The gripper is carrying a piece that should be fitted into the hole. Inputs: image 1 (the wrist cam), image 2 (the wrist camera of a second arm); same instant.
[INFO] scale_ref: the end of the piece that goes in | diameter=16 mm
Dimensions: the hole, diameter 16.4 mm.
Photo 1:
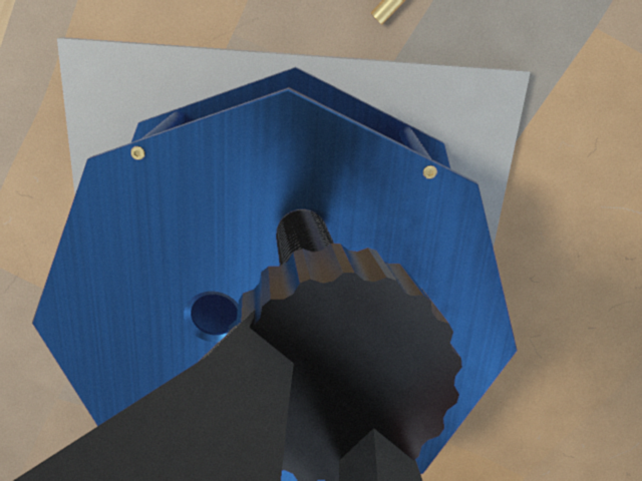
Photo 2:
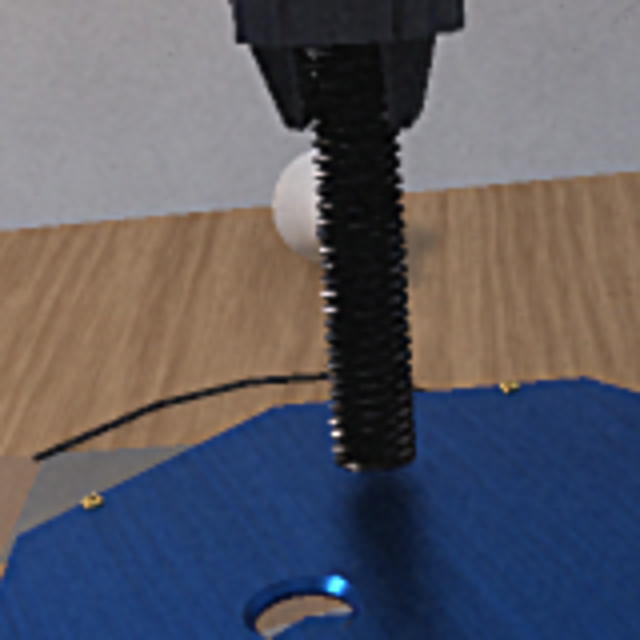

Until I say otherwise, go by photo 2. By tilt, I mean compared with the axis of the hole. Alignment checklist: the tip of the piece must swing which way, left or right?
right
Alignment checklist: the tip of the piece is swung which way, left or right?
left
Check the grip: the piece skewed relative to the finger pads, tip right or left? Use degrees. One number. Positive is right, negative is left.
0
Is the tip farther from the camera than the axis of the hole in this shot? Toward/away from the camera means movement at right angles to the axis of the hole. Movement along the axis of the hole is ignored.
yes
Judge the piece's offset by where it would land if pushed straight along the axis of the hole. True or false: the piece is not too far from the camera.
False
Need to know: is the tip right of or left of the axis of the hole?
right
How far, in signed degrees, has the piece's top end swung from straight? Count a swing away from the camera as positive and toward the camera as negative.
+9°
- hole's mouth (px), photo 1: (213, 317)
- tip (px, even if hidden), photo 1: (301, 232)
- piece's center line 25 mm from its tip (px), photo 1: (308, 258)
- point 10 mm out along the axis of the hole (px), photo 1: (208, 333)
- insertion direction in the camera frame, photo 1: [0.00, -0.40, 0.92]
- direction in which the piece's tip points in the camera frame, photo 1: [-0.11, -0.29, 0.95]
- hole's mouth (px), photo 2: (302, 607)
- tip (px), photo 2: (375, 460)
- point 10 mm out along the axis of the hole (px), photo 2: (294, 555)
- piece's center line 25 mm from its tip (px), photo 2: (367, 327)
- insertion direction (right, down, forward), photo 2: [0.10, 0.81, 0.57]
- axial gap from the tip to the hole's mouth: 4.0 mm
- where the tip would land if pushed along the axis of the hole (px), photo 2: (377, 479)
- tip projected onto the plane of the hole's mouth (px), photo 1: (301, 227)
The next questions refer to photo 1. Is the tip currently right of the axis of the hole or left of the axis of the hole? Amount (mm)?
21.3 mm right
